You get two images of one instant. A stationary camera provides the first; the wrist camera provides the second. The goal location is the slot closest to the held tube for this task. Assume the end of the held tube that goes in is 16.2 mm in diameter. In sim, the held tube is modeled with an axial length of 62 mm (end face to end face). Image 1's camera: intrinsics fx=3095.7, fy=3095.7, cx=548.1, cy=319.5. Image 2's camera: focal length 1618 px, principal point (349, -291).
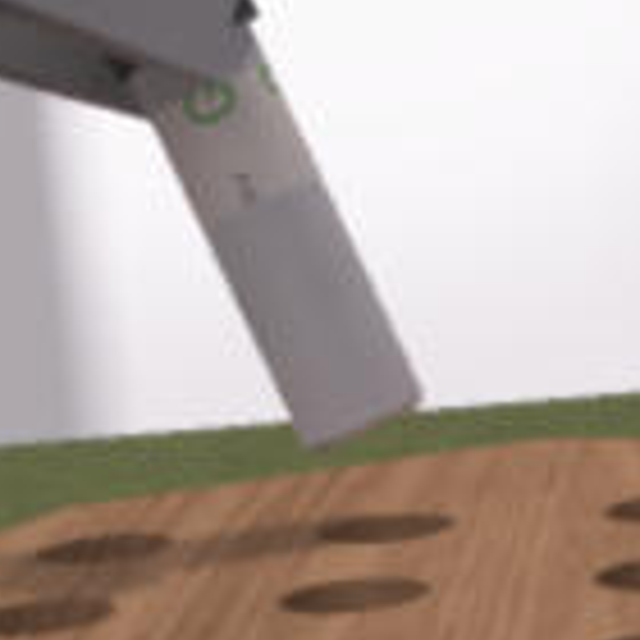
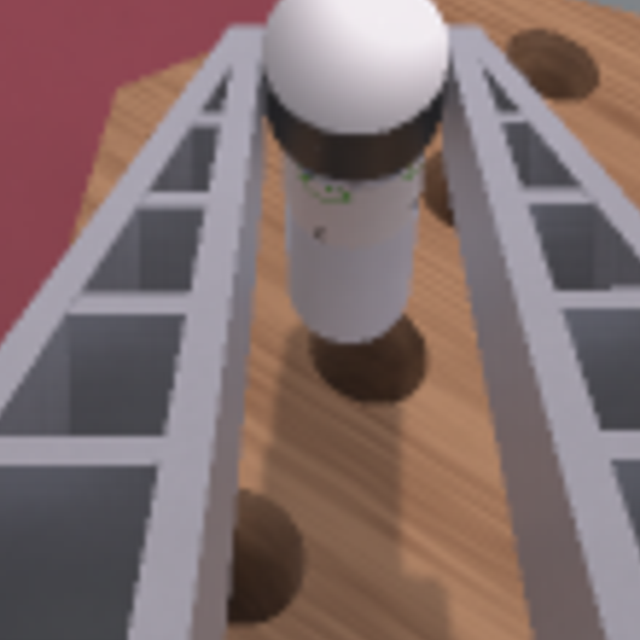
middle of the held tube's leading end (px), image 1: (367, 427)
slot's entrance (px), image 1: (387, 528)
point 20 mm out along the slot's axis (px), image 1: (371, 365)
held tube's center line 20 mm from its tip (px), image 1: (297, 279)
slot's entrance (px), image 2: (368, 349)
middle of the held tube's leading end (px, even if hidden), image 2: (349, 283)
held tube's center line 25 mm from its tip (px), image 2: (351, 201)
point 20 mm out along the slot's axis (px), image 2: (404, 253)
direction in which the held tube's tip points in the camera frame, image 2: [-0.01, 0.66, 0.75]
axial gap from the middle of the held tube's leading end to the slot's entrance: 11.6 mm
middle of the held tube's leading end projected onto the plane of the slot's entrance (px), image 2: (329, 338)
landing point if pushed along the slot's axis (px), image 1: (376, 520)
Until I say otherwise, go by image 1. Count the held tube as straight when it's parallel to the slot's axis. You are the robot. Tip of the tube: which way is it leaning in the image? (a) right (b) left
a
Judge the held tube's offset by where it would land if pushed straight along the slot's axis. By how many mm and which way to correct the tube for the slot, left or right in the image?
1.2 mm right
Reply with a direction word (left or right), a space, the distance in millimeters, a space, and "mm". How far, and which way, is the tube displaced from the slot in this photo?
left 1.2 mm
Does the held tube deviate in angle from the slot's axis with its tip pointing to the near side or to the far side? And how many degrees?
near side, 5.7°
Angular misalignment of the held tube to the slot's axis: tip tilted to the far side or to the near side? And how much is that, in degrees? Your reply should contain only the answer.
near side, 5.7°
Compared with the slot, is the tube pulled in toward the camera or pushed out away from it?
Pushed out
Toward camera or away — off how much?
5.3 mm away from the camera.
